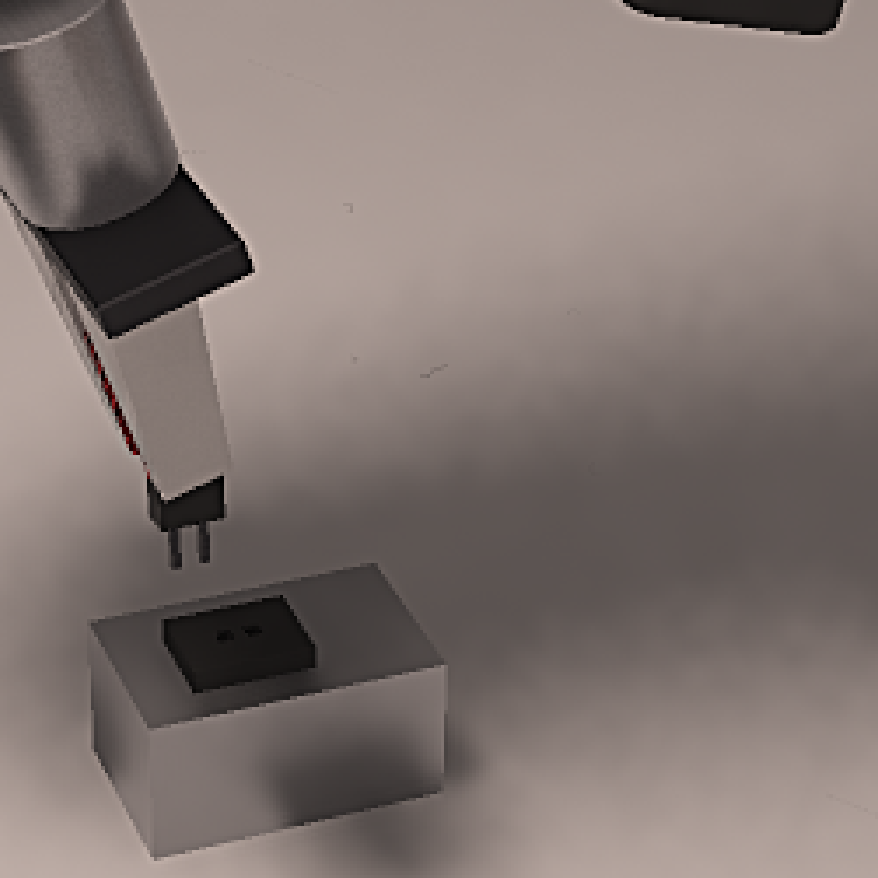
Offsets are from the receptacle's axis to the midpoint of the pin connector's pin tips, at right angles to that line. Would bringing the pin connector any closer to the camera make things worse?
No
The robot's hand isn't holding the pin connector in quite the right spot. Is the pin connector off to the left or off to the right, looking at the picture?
It's off to the left.
